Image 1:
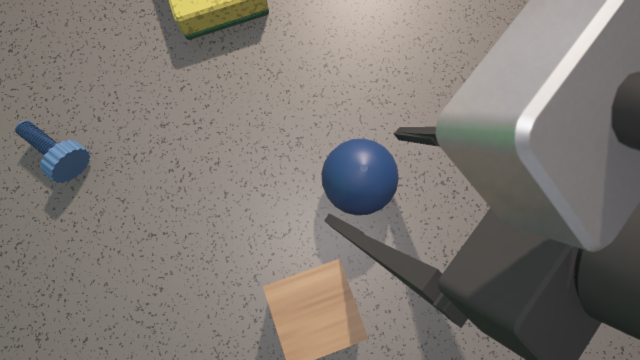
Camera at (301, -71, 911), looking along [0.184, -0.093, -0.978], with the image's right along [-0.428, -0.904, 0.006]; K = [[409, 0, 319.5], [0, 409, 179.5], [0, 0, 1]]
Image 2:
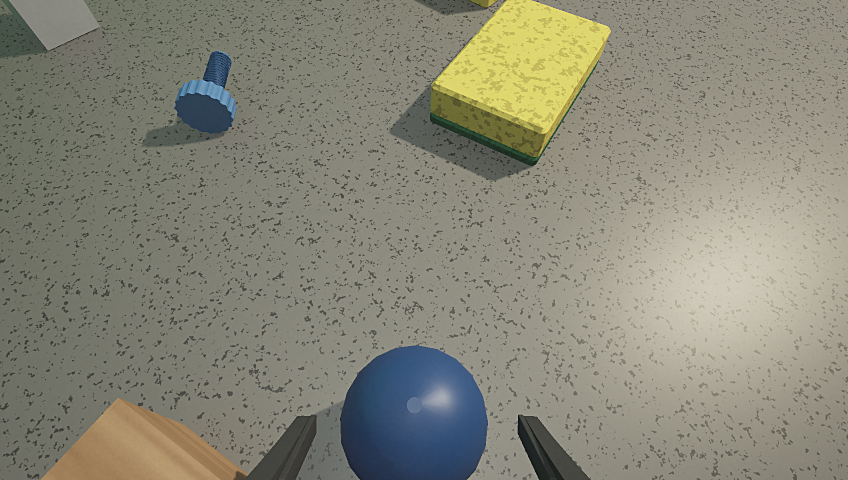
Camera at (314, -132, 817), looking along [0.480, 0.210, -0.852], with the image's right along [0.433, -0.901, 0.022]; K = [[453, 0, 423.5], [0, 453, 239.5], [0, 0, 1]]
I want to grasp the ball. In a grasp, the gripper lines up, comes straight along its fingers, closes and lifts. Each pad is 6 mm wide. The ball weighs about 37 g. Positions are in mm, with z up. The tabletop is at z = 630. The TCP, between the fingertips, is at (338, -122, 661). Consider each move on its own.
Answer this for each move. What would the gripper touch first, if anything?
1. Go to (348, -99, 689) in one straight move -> Nothing
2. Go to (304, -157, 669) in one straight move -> Nothing
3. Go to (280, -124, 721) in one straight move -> Nothing
